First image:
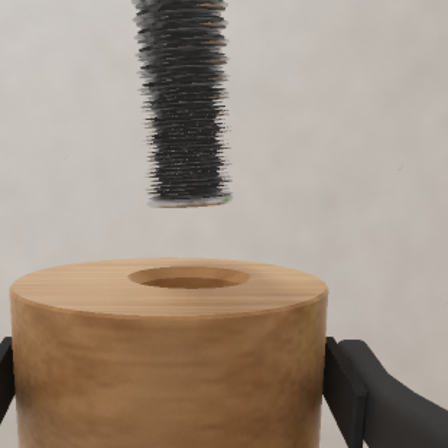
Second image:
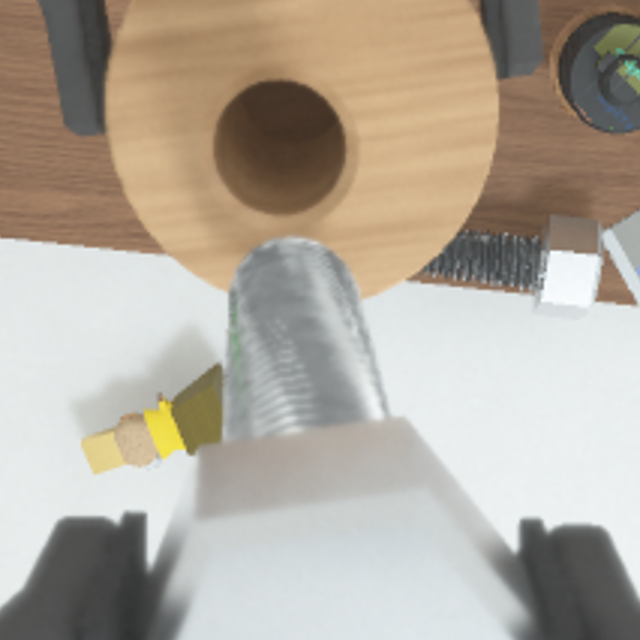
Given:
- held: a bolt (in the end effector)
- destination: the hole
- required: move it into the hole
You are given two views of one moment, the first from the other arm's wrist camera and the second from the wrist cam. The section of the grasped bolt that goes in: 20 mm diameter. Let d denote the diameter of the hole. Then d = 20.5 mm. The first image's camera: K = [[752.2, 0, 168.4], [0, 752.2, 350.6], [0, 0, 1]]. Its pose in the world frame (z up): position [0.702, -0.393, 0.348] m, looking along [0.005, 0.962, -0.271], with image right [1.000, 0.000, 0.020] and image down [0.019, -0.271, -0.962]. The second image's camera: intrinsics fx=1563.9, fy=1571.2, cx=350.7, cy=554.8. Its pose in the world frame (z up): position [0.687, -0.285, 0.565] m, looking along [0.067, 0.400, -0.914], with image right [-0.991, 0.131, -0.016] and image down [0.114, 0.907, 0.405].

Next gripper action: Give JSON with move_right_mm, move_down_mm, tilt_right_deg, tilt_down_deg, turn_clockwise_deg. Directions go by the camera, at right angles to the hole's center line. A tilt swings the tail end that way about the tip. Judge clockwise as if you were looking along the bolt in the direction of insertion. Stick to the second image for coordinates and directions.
{"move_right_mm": -2.2, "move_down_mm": -19.9, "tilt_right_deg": -3, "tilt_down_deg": 0, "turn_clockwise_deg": 0}
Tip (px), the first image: (189, 204)
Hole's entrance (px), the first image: (189, 276)
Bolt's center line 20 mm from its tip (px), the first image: (184, 107)
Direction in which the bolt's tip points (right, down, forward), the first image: [0.06, 0.96, 0.26]
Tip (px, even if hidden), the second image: (293, 300)
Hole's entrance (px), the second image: (279, 150)
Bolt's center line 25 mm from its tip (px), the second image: (298, 347)
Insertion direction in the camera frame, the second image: [0.00, -0.40, 0.92]
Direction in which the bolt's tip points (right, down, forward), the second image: [-0.06, -0.41, 0.91]
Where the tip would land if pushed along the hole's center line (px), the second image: (295, 280)
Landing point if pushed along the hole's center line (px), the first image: (189, 260)

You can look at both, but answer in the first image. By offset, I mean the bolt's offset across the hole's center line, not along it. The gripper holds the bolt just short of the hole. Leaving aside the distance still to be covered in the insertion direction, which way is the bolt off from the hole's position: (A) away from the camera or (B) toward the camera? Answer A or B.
A
